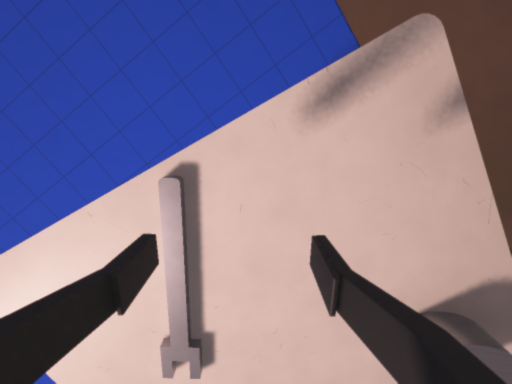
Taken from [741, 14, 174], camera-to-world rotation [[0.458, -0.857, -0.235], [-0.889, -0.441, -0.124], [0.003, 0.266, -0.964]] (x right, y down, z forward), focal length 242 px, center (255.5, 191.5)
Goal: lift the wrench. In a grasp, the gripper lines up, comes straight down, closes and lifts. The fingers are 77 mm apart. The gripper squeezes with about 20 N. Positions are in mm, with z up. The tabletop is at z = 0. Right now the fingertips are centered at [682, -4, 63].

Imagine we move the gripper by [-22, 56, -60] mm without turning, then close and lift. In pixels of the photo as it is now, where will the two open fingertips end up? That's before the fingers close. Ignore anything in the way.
[107, 201] and [212, 202]

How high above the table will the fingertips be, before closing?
4 mm

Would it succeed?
Yes.
